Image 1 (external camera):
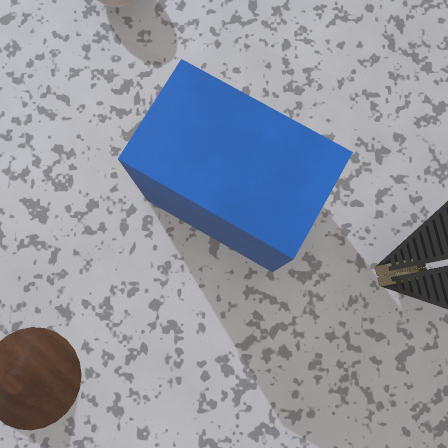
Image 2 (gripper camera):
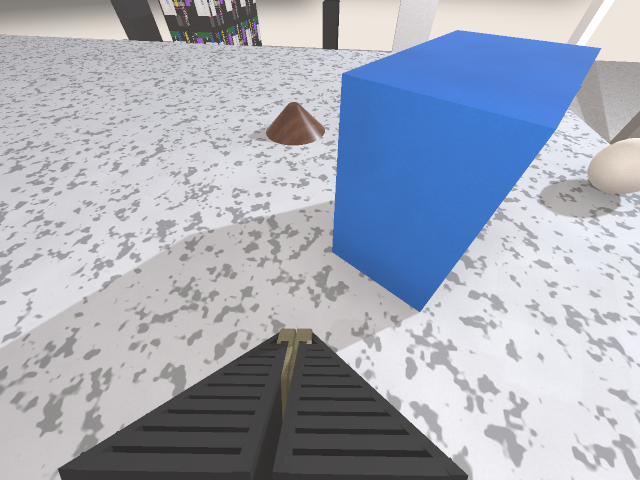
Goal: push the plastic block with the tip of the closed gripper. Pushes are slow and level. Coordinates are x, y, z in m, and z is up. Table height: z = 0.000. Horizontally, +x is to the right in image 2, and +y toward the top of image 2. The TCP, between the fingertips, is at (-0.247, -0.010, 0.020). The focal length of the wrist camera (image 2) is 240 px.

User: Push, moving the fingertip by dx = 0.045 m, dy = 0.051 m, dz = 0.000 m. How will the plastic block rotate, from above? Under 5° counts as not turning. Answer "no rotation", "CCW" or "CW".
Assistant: no rotation

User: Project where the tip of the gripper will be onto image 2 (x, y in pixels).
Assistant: (386, 250)

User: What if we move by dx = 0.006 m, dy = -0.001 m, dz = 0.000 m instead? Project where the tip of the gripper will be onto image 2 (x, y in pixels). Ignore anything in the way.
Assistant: (311, 354)
